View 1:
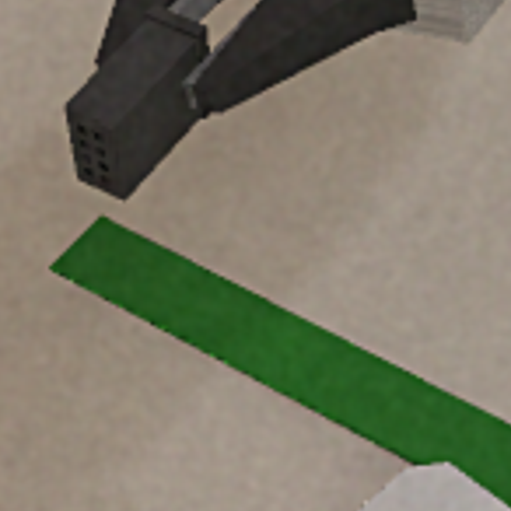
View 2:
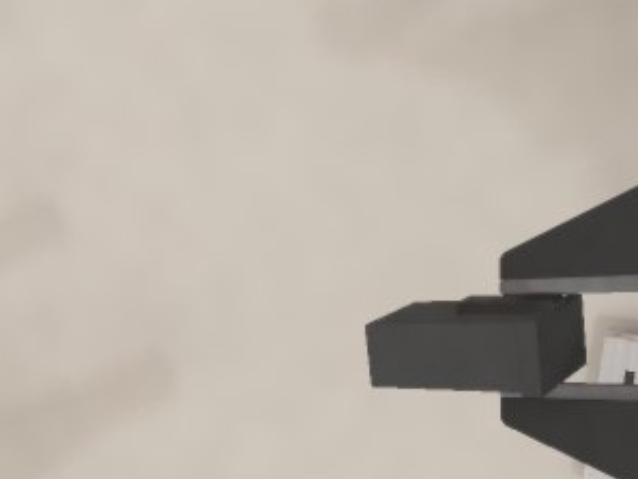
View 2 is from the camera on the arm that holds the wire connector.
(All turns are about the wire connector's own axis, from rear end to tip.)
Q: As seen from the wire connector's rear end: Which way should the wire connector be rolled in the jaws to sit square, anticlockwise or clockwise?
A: clockwise

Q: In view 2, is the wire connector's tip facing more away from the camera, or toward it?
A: away

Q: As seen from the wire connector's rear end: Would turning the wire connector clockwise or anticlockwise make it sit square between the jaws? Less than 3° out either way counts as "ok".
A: clockwise

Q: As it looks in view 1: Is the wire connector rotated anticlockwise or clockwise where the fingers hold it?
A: clockwise

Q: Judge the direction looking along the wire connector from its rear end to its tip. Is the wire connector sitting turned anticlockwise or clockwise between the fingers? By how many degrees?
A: anticlockwise, 13°
